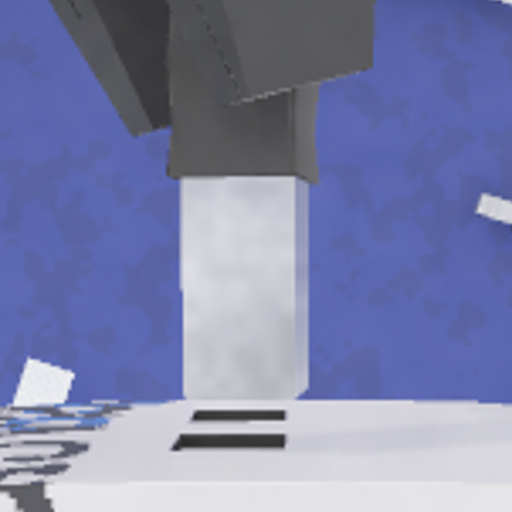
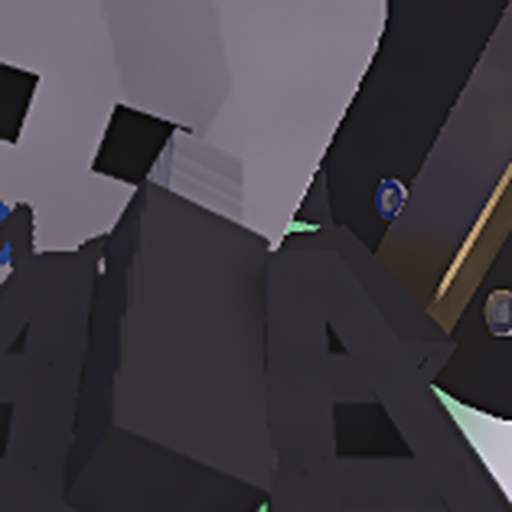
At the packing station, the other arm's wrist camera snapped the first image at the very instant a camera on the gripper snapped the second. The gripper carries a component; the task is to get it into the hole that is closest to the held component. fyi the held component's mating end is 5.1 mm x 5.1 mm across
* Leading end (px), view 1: [248, 394]
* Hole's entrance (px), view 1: [230, 441]
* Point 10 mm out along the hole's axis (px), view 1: [228, 243]
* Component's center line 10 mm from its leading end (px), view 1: [247, 184]
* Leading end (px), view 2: [191, 172]
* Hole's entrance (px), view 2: [140, 150]
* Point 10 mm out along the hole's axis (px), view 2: [129, 218]
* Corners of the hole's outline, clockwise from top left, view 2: [117, 104], [190, 130], [163, 194], [91, 169]
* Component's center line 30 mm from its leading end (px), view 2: [169, 453]
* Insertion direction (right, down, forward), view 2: [0.00, -0.60, 0.80]
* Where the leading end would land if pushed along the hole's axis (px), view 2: [193, 154]
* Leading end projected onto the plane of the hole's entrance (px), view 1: [248, 451]
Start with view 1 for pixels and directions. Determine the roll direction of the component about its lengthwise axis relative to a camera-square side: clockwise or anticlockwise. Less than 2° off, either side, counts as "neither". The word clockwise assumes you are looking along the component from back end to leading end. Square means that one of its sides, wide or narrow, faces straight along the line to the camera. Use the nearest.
Clockwise
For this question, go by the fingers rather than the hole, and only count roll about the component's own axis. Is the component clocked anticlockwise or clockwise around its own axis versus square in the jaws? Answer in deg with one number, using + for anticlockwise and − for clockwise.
-29
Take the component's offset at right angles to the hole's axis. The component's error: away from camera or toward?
Toward the camera.
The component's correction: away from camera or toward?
Away from the camera.
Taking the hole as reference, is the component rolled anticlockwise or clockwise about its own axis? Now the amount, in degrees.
Clockwise, 7°
